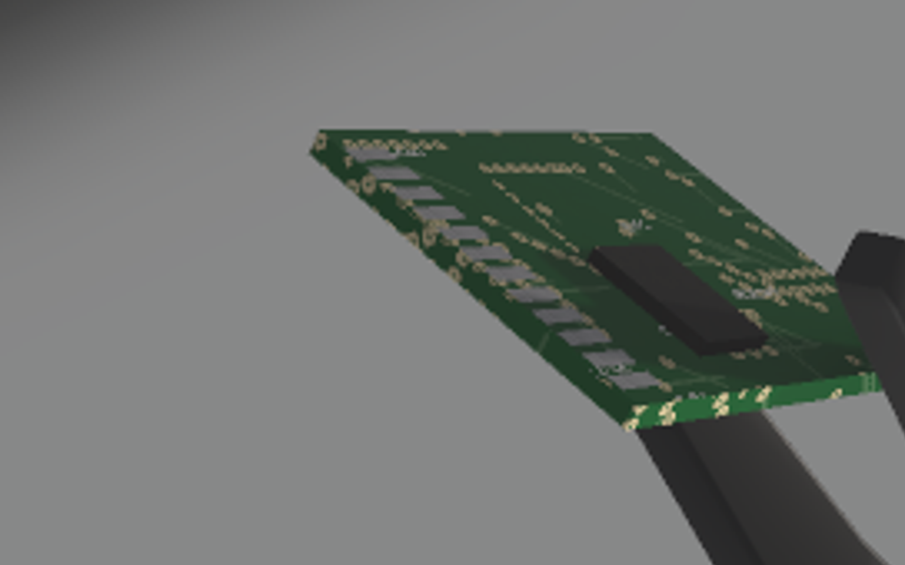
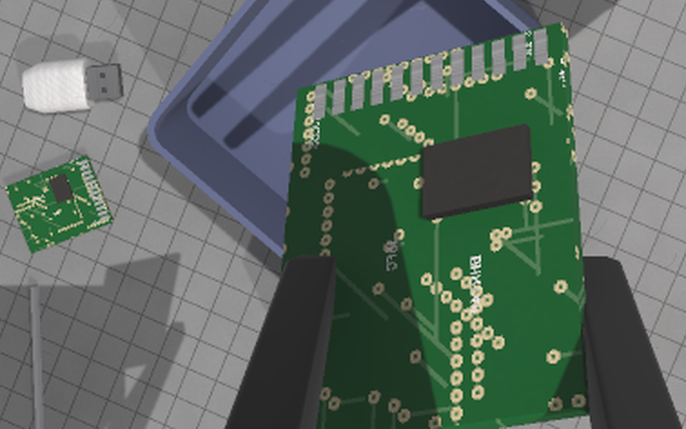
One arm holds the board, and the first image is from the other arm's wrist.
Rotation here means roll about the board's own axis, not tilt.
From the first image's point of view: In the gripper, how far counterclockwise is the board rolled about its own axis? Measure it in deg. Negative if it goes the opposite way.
-25

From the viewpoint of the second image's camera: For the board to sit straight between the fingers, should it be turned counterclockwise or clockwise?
Clockwise

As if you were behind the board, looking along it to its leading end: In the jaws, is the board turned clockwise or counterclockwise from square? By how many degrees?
25 degrees counterclockwise
